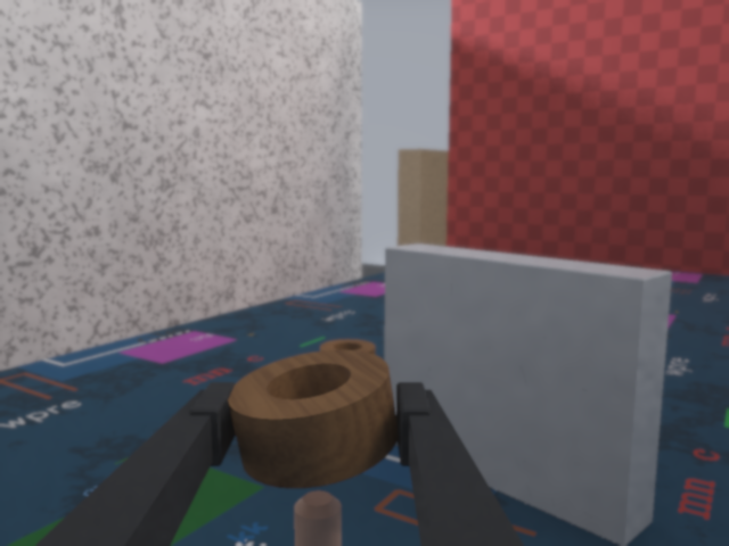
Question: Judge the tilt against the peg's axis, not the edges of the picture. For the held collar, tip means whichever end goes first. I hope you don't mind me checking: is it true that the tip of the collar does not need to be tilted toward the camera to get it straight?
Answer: No

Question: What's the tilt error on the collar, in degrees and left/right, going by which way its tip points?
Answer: 9° right

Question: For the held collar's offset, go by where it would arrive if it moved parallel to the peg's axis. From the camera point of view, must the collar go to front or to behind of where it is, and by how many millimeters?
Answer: To front, 2.1 mm

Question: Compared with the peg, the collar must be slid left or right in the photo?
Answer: Left
